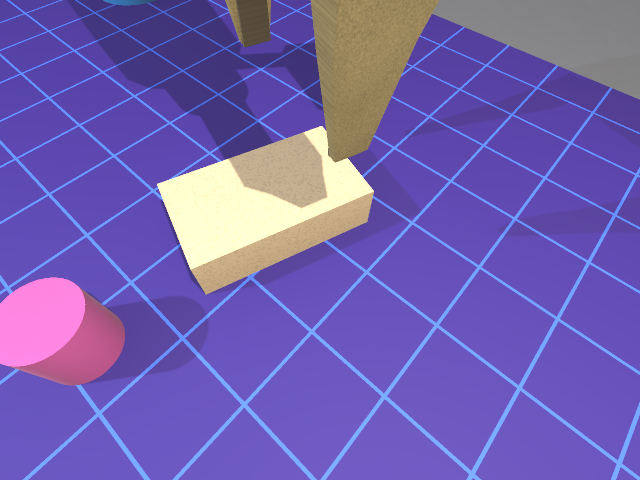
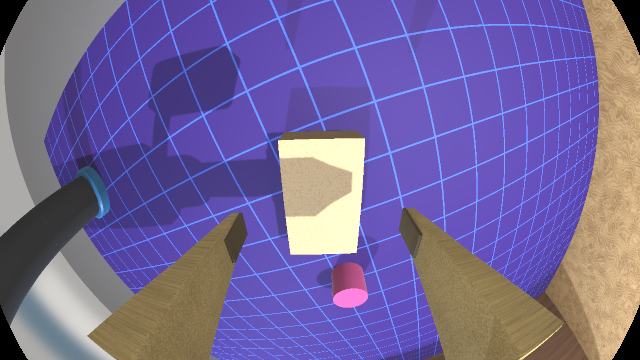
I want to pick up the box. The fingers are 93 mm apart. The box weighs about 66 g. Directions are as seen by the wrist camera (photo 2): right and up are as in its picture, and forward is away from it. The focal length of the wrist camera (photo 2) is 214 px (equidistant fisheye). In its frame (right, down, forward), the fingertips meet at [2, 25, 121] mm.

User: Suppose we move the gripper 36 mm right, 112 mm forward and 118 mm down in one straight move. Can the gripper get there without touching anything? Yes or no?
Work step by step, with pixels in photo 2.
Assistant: Path of the gripper's tip: [322, 223] to [350, 296]
Height above the table: 94 mm to 39 mm
Nothing is in the way.
Answer: Yes

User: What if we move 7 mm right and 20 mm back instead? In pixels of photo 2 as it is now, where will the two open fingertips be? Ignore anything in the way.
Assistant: [244, 231] and [425, 224]

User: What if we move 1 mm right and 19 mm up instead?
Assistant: [246, 192] and [403, 187]
